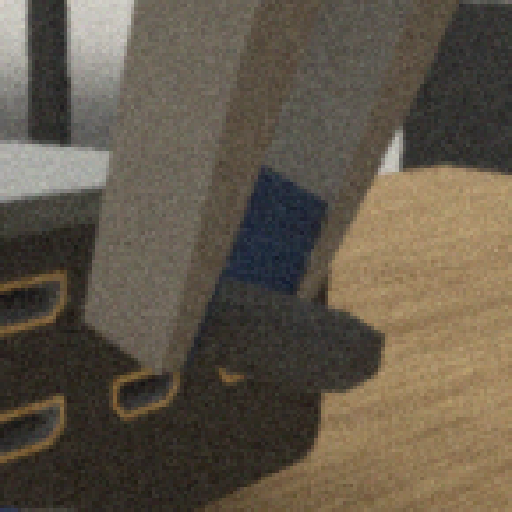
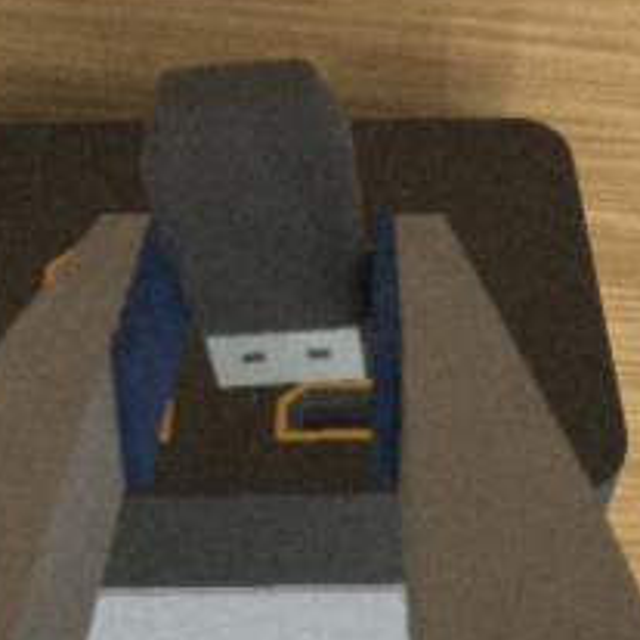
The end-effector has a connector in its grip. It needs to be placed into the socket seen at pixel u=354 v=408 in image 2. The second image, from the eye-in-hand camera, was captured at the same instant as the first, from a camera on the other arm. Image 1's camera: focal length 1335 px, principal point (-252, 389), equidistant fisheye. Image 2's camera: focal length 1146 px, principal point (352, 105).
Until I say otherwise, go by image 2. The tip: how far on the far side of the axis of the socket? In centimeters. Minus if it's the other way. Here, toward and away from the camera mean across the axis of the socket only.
-0.2

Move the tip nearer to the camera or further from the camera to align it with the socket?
further

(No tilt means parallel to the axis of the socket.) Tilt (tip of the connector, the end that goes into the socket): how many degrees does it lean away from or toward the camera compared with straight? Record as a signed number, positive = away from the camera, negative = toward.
-6°

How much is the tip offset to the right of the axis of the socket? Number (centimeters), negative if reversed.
-0.6

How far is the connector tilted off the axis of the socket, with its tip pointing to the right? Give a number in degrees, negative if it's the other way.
6

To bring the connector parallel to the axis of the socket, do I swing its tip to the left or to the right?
left
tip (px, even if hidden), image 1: (125, 293)
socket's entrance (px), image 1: (25, 303)
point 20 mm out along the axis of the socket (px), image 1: (141, 328)
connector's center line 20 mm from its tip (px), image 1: (257, 331)
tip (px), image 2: (293, 364)
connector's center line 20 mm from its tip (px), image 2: (262, 219)
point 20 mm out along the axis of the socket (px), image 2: (354, 299)
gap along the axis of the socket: 1.3 cm
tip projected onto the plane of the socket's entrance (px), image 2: (297, 430)
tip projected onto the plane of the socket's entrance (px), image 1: (54, 279)

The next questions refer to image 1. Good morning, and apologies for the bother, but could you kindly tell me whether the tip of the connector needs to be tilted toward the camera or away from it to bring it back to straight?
Away
